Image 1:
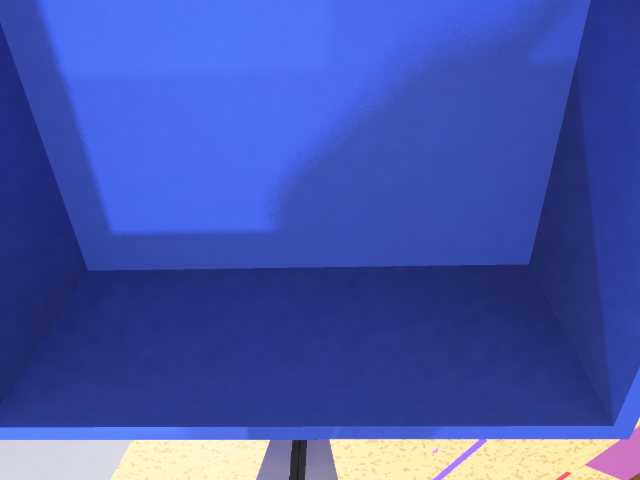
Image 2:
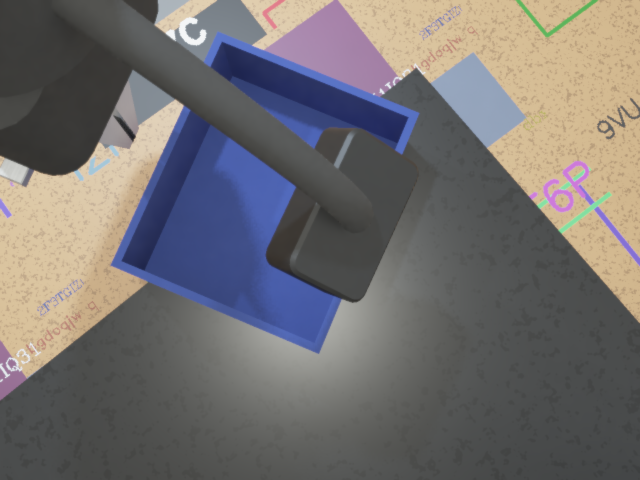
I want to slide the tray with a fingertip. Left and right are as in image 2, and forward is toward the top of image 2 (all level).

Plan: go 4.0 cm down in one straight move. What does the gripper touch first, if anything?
The table
